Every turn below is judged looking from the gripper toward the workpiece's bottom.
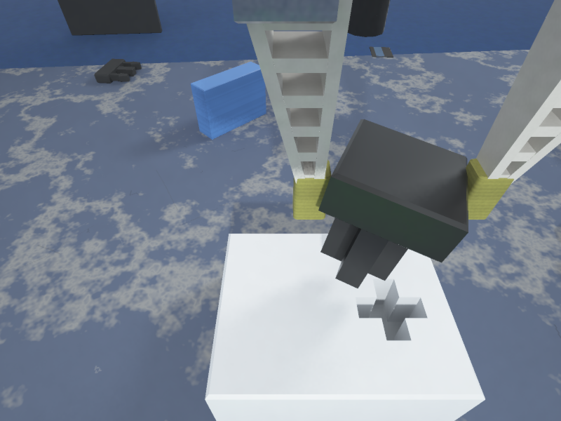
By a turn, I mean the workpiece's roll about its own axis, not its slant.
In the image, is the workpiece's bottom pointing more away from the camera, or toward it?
Away
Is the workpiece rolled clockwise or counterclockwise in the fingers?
Clockwise
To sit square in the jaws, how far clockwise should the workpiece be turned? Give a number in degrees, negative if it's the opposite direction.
-23
